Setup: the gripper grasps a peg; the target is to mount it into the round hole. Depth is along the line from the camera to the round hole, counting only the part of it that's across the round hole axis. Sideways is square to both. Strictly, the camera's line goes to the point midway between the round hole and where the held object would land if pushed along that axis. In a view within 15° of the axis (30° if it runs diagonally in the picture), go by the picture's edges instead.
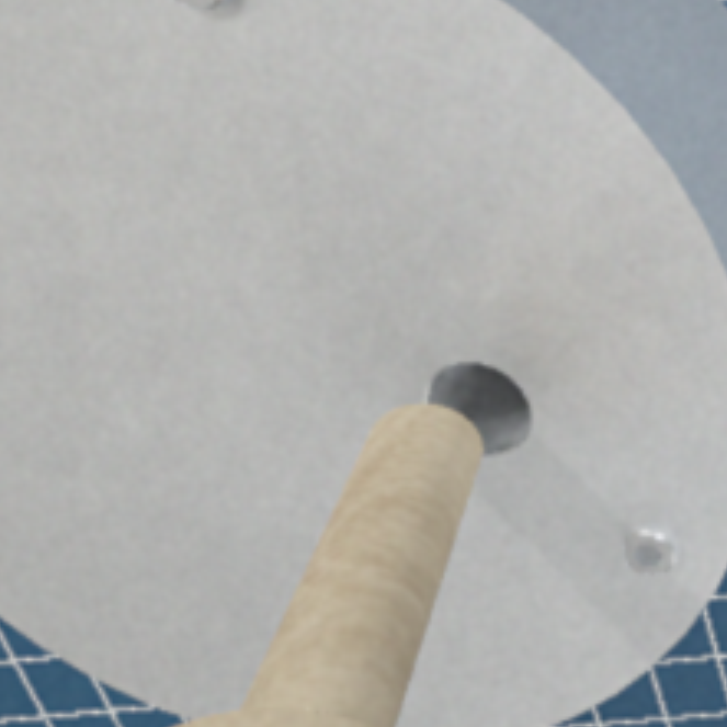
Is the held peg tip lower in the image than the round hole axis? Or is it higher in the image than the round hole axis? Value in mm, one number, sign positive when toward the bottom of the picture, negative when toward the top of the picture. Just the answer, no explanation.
-0.8
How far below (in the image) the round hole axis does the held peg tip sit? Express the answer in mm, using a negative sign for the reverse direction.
-0.8
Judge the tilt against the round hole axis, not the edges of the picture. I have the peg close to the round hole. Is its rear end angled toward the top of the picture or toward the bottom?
Bottom
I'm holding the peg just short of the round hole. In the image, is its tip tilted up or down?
Up
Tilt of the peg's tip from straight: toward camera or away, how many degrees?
Away, 7°
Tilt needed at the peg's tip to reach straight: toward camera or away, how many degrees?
Toward, 7°
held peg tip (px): (426, 447)
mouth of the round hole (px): (478, 410)
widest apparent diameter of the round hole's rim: 108 px
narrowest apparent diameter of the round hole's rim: 85 px
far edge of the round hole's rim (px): (447, 439)
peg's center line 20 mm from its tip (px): (370, 588)
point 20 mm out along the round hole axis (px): (365, 517)
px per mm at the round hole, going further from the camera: 8.8
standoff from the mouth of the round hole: 7.8 mm
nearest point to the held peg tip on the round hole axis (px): (438, 447)
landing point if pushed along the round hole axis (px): (466, 409)
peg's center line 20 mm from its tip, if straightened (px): (294, 569)
